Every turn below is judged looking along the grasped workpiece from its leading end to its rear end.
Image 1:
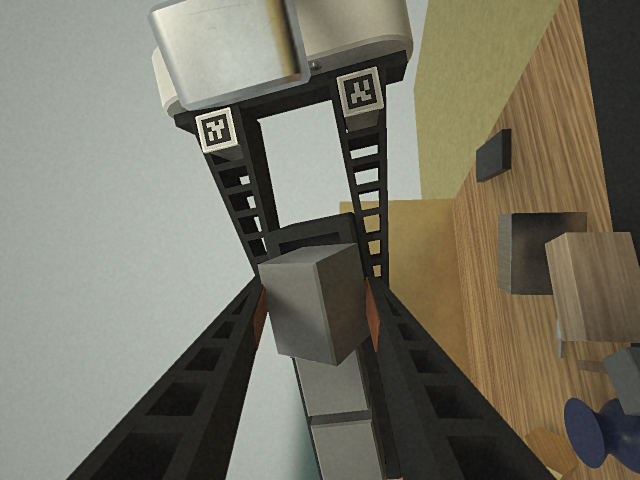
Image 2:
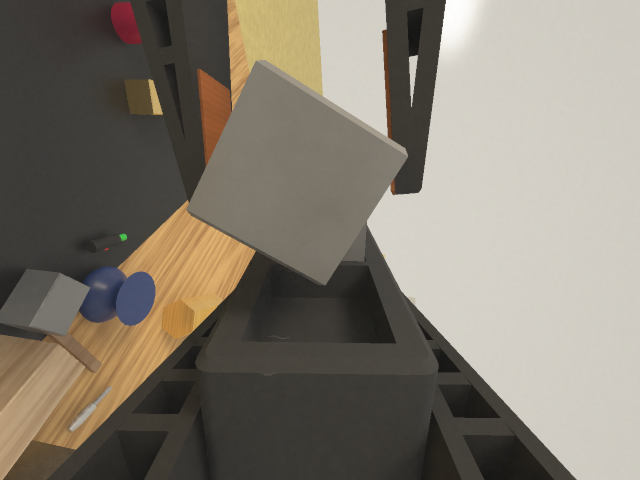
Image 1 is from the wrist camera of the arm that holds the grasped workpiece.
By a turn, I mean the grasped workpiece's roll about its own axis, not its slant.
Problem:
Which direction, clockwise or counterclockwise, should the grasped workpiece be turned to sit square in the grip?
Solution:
Counterclockwise
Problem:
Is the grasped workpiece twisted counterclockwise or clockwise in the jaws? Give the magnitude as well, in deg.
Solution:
Clockwise, 15°
